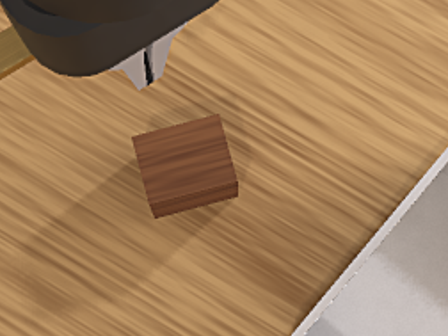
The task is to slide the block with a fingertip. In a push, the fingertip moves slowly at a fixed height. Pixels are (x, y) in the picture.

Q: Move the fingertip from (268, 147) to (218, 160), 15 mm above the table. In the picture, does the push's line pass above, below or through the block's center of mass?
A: Through it

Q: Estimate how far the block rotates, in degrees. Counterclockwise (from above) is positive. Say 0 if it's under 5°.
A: 0
